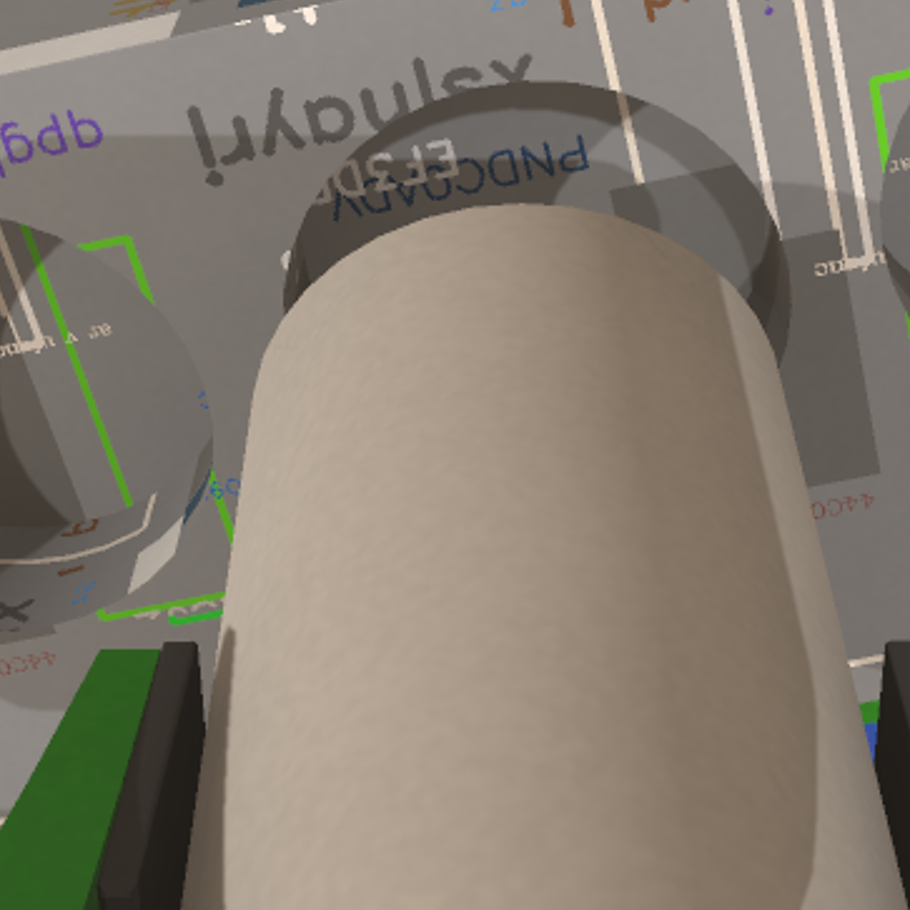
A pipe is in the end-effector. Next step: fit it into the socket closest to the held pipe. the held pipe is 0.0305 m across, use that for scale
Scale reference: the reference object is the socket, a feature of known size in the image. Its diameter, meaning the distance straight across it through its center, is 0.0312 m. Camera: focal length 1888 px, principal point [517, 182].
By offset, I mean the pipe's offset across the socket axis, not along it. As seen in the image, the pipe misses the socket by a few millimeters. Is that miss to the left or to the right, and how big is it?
To the left, 1.4 mm

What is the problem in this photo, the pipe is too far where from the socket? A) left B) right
A

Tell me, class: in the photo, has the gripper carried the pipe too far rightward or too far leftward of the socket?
It has carried it too far leftward.

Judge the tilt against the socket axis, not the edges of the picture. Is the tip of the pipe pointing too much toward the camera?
Yes

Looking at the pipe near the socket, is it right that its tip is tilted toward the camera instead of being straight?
Yes

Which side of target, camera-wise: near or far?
Far.

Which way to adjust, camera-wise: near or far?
Near.
